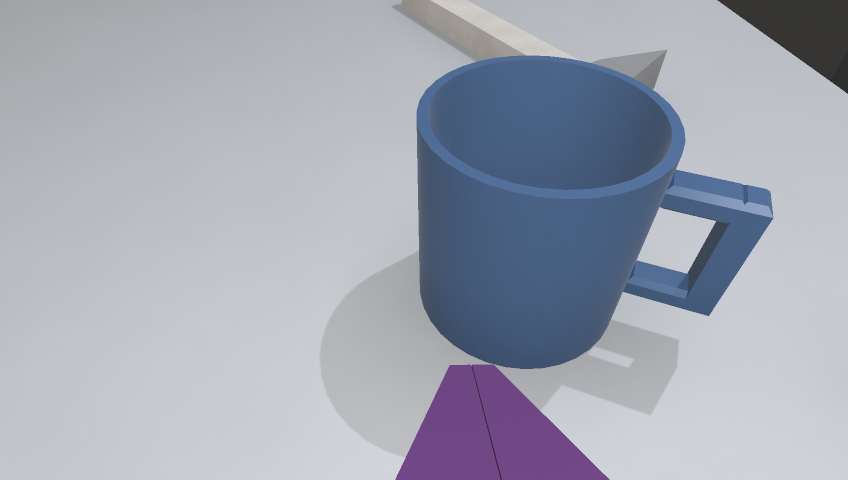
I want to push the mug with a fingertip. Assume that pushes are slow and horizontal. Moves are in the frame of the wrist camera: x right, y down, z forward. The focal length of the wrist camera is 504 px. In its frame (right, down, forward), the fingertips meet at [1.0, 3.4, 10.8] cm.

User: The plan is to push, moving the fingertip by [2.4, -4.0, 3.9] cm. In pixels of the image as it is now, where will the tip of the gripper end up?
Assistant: [540, 218]

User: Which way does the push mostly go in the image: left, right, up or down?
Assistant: up

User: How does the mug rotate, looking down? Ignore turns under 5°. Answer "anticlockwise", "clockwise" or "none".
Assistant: none
